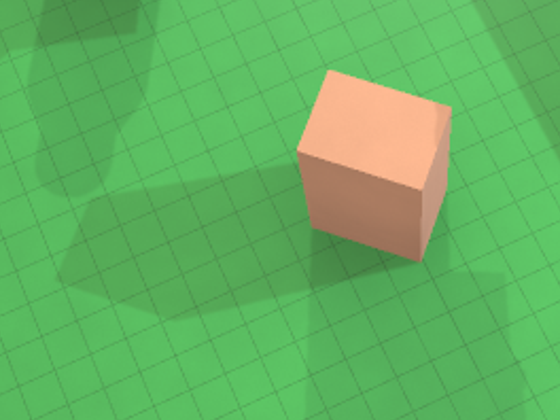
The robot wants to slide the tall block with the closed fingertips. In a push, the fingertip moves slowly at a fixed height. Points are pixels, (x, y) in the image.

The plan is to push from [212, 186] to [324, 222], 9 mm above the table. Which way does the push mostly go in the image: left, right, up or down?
right

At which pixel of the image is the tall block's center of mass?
[377, 171]

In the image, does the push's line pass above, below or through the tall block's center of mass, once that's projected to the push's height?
Below it

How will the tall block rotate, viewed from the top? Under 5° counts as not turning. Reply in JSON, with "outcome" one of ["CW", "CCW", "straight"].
{"outcome": "CCW"}
